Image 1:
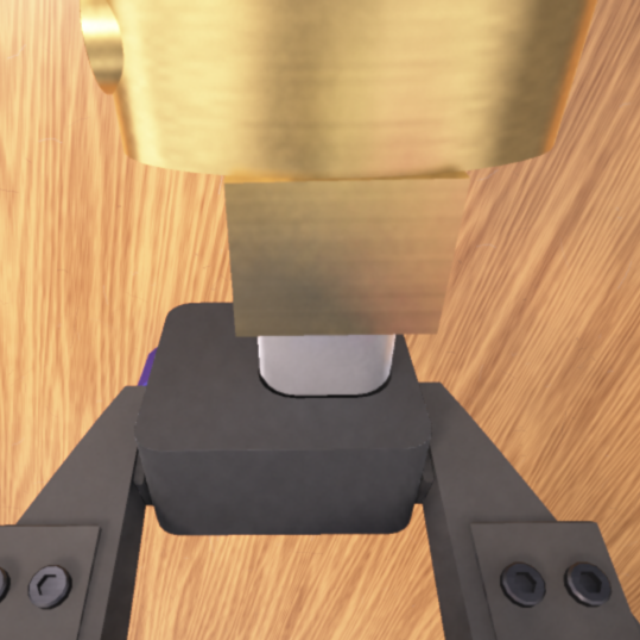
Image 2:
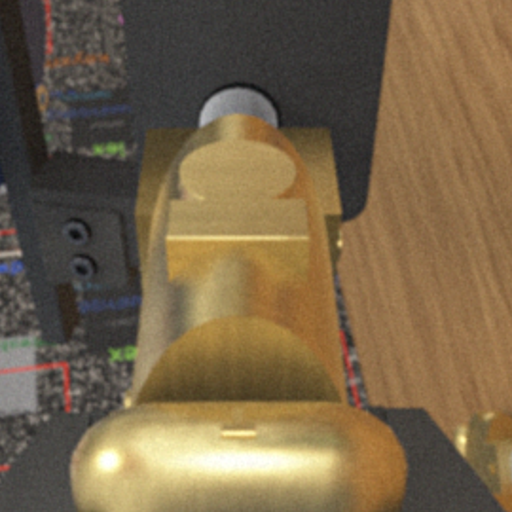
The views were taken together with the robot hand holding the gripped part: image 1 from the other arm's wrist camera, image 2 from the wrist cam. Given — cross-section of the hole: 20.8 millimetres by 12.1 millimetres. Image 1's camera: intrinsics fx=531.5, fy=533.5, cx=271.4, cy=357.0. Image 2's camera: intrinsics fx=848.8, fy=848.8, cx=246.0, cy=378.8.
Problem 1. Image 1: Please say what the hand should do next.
It's lined up and straight, so guide it straight in.
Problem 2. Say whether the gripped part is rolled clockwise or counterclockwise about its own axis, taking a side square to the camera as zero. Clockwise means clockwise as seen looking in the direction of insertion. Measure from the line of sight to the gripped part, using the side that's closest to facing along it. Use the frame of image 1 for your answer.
Counterclockwise
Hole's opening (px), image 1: x=324, y=371
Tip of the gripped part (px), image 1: x=324, y=371
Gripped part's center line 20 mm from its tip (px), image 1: x=330, y=255
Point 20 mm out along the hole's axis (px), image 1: x=330, y=256
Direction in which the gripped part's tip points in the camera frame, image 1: [0.02, 0.78, 0.63]
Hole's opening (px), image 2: x=240, y=146
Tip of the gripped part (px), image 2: x=238, y=147
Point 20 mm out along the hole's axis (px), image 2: x=240, y=225
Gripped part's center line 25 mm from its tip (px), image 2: x=238, y=249
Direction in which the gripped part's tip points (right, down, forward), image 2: [-0.01, -0.72, 0.69]
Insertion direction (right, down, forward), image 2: [-0.01, -0.72, 0.69]
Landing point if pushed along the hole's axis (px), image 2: x=238, y=146
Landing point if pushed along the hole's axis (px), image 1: x=324, y=372
